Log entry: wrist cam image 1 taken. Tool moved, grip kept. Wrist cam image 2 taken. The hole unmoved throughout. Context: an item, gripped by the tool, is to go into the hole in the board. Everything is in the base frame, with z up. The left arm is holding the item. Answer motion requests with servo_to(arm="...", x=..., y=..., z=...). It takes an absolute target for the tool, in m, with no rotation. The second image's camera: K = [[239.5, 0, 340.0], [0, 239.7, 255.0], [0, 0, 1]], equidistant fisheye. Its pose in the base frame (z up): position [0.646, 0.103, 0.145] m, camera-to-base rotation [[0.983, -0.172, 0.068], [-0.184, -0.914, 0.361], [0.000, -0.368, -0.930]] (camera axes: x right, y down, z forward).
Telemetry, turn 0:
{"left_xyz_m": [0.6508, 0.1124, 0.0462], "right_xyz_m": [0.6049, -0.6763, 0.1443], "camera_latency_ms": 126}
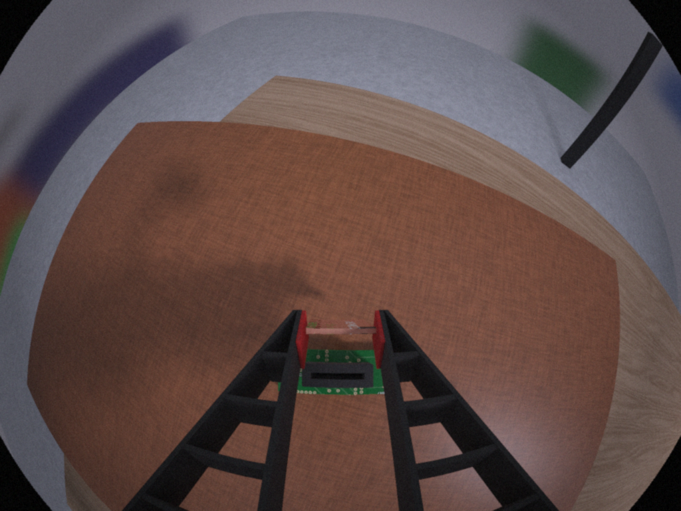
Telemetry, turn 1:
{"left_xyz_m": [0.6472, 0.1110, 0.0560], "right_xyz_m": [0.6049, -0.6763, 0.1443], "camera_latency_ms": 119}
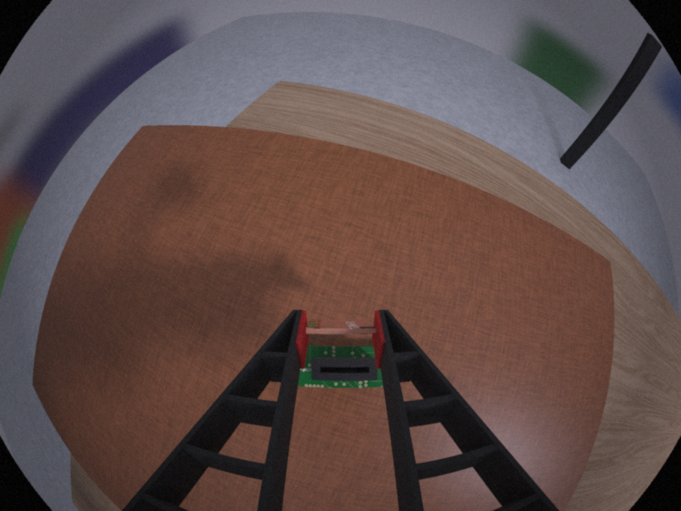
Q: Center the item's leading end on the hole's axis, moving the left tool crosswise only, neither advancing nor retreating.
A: servo_to(arm="left", x=0.6463, y=0.0868, z=0.0560)
